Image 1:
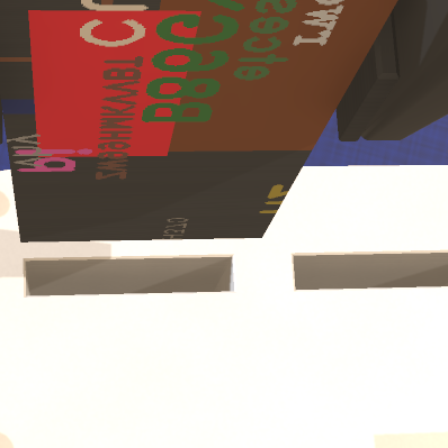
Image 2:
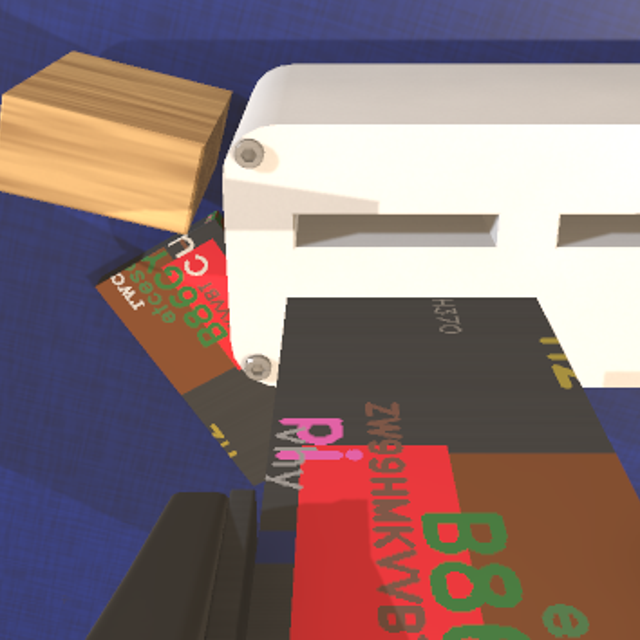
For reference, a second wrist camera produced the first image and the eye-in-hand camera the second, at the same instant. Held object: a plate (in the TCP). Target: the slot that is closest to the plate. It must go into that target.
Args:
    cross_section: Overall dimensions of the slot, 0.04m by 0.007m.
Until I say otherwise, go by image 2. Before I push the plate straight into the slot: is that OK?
Yes. It's lined up and straight, so push it straight in.
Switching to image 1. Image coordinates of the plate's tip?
[141, 222]
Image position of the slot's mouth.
[130, 275]
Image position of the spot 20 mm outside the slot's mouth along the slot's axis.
[137, 246]
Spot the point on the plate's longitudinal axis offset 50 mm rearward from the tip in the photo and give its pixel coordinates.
[169, 90]
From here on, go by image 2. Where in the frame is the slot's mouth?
[396, 231]
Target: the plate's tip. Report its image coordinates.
[411, 314]
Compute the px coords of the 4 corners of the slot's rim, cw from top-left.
[294, 215], [499, 215], [496, 247], [295, 247]
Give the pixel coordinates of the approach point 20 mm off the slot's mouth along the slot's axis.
[404, 276]
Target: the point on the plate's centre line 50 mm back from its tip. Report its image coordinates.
[454, 551]
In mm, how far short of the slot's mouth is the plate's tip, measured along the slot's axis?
34 mm
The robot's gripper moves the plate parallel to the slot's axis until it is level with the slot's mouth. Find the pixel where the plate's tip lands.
[395, 231]
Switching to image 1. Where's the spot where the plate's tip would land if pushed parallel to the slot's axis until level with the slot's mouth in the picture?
[130, 275]
